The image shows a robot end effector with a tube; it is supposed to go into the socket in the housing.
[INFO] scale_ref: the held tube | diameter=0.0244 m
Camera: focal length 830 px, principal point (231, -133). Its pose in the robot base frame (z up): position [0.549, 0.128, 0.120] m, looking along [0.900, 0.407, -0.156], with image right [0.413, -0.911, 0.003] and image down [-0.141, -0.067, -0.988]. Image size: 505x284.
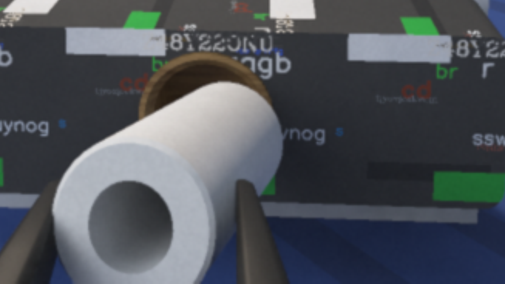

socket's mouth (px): (205, 118)
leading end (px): (226, 140)
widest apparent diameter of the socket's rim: 107 px
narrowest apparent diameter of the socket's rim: 99 px
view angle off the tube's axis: 17 degrees
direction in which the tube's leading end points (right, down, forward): [0.21, 0.13, 0.97]
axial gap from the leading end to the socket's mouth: 15.8 mm
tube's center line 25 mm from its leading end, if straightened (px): (217, 206)
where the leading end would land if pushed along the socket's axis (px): (230, 108)
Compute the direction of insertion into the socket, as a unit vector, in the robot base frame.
[0.93, 0.36, 0.00]
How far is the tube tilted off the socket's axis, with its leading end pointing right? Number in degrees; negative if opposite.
11
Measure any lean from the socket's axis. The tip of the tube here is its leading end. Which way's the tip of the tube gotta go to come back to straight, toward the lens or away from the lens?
Toward
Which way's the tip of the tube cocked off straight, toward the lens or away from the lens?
Away
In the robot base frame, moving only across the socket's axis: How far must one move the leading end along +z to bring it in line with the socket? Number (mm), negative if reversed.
-2.7
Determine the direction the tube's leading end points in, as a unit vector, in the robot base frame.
[0.94, 0.19, -0.27]
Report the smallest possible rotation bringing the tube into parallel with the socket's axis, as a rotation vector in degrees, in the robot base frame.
[6, -15, 9]
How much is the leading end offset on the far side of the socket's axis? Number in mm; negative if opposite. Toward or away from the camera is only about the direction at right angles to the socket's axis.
-3.5
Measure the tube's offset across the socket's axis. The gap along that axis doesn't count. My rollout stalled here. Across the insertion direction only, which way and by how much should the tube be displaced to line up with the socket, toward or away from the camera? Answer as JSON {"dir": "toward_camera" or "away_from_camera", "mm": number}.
{"dir": "away_from_camera", "mm": 3.5}
